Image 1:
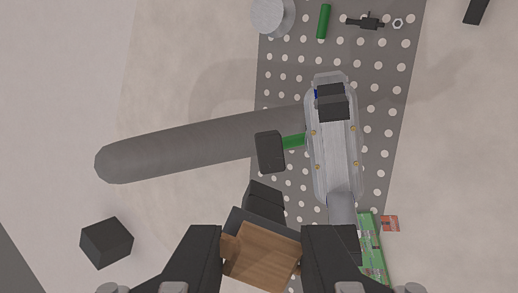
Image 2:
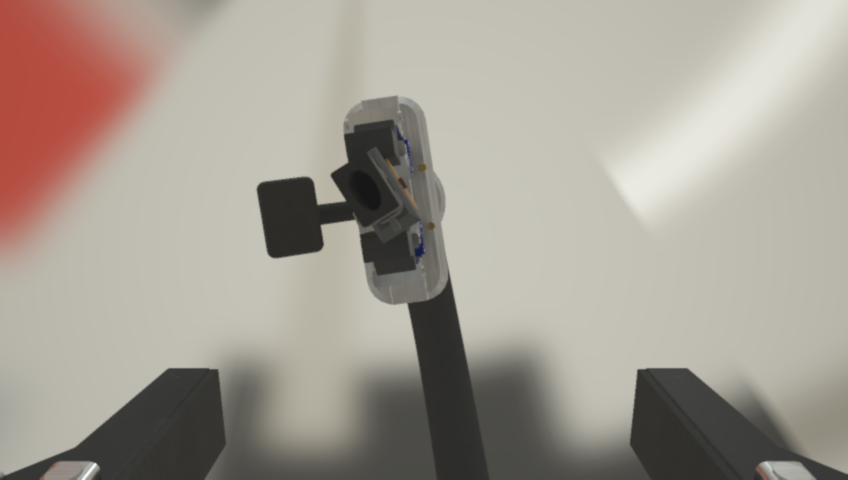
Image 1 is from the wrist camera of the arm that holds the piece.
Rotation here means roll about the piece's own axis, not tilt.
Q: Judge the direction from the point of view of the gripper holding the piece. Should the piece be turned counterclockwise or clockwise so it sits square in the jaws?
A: counterclockwise
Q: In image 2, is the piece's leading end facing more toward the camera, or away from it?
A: toward
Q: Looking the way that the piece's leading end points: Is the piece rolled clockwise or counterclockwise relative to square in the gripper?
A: clockwise
